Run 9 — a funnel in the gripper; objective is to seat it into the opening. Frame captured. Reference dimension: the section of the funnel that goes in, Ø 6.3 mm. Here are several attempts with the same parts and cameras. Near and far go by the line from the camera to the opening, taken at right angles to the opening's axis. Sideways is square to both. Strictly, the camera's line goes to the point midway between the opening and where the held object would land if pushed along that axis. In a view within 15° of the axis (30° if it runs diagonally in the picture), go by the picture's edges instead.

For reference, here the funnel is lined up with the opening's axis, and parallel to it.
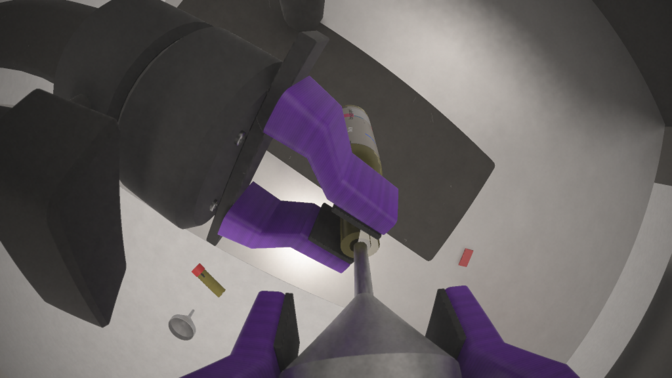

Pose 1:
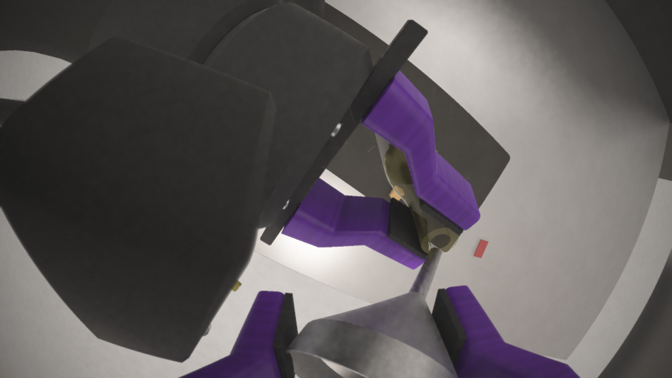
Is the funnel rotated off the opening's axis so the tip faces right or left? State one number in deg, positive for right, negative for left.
+26
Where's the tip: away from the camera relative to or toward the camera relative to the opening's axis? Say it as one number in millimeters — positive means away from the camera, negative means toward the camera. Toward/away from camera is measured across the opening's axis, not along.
+3.4
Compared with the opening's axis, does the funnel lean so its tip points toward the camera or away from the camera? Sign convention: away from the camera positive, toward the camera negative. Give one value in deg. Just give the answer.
+17

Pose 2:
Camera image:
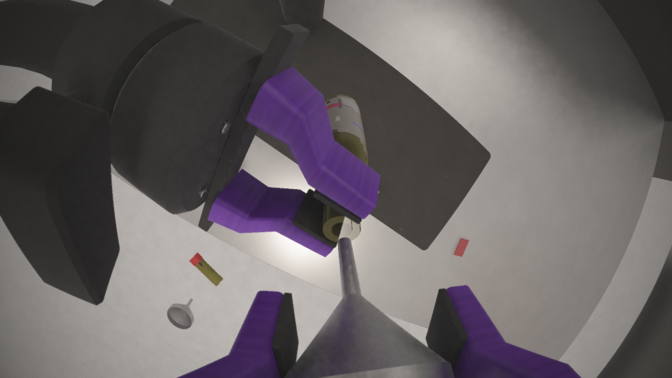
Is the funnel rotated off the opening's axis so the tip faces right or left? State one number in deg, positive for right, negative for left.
-5
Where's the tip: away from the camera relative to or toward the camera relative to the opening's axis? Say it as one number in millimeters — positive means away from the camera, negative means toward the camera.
-1.7
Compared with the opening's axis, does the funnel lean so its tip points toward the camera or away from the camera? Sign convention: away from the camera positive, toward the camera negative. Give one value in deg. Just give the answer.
-4

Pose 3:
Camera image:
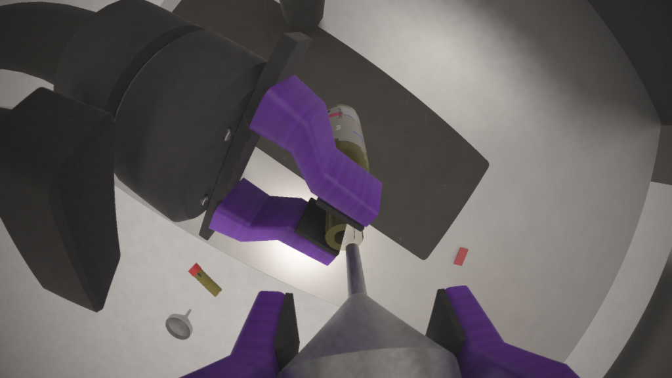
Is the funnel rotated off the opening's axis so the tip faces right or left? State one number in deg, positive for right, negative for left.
-2
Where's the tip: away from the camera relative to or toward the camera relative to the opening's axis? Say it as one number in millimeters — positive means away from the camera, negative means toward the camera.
+0.7
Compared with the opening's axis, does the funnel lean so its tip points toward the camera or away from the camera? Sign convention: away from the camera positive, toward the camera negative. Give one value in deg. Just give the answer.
+1

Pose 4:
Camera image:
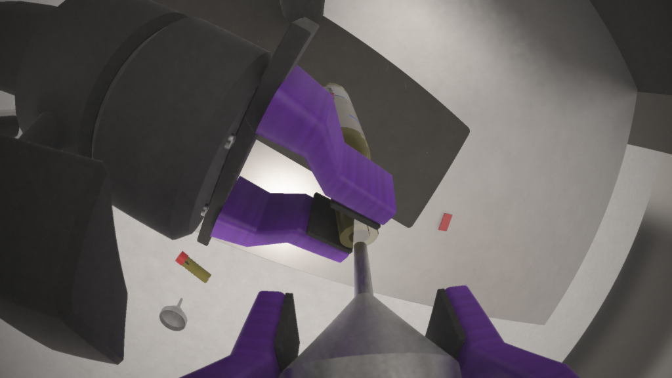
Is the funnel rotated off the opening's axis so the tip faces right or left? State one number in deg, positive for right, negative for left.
+6
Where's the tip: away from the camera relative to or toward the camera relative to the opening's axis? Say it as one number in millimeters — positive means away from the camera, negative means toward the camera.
+2.2
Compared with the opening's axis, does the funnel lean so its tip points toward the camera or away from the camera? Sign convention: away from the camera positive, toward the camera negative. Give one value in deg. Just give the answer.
+8

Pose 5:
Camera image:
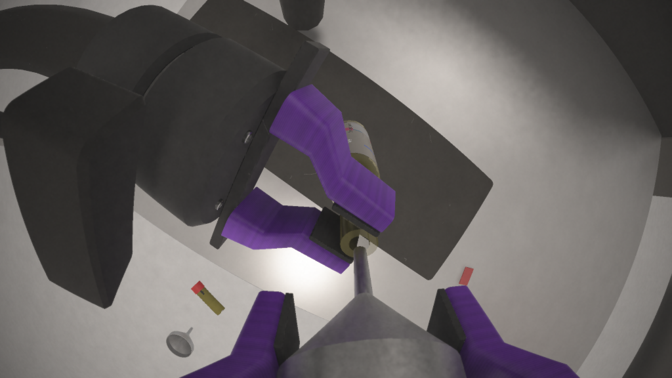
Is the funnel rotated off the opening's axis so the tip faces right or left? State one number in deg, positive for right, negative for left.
0
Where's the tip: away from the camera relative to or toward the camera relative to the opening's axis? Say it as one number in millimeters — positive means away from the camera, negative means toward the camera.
+0.8
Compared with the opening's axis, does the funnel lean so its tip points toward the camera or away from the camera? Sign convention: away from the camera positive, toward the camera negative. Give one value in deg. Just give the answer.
0
